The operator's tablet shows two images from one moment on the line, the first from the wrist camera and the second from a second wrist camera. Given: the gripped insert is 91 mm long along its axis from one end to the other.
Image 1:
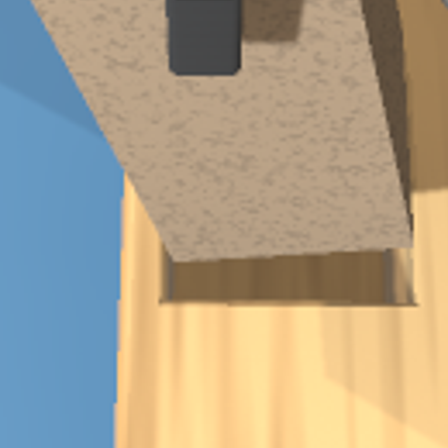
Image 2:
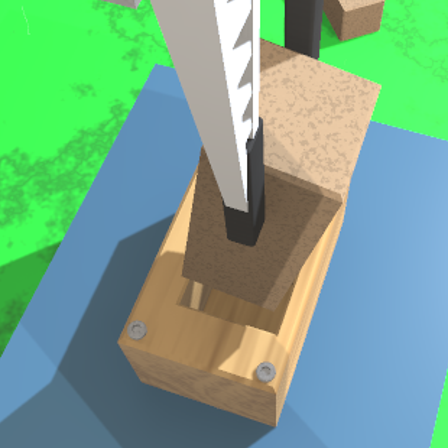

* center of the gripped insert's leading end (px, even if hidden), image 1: [292, 149]
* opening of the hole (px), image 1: [289, 184]
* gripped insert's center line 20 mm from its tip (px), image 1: [269, 82]
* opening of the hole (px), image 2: [243, 273]
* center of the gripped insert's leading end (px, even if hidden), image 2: [244, 252]
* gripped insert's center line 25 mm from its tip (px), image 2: [254, 224]
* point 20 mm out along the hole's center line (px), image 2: [241, 248]
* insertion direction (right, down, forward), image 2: [0.00, 0.46, 0.89]
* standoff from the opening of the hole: 15.4 mm
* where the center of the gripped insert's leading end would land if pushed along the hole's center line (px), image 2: [245, 270]
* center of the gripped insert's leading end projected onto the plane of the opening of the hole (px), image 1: [287, 191]
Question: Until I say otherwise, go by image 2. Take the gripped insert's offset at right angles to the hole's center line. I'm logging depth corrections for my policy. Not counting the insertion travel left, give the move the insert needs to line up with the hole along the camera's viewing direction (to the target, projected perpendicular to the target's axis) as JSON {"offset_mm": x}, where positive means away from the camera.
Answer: {"offset_mm": -0.9}
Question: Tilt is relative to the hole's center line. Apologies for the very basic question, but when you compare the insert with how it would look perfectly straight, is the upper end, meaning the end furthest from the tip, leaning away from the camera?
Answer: No
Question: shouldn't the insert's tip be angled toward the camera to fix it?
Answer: yes
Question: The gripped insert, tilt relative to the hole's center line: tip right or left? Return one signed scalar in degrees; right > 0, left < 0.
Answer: -9
